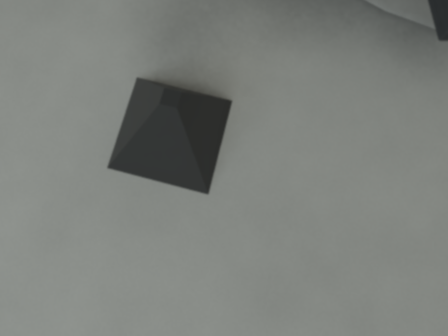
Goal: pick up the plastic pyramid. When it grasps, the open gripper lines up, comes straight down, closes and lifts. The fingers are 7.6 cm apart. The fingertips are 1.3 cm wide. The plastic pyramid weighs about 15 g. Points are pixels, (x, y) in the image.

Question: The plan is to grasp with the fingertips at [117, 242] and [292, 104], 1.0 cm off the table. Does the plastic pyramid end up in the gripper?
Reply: No
